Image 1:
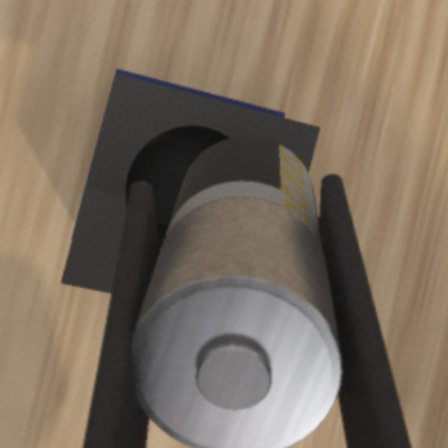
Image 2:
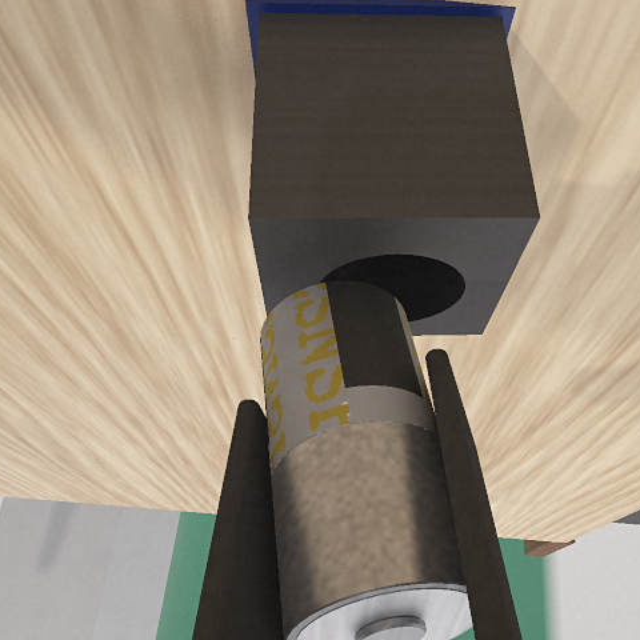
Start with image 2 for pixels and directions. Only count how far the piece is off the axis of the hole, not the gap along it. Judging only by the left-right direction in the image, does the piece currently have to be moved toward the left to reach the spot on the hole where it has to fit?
No

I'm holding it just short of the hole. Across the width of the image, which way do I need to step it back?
To the right.

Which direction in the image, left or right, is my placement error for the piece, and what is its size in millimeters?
Left, 10.4 mm

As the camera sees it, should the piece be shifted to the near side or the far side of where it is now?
the near side

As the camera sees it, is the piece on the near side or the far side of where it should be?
the far side

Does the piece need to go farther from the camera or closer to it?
Closer to the camera, by 1.3 mm.

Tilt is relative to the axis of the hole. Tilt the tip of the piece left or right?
Right

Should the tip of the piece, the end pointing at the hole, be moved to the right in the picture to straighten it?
Yes

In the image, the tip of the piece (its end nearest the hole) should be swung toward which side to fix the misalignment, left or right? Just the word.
right

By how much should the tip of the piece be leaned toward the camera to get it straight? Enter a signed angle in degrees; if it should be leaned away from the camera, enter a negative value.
17°

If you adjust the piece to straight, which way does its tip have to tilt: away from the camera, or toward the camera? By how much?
Toward the camera, 17 degrees
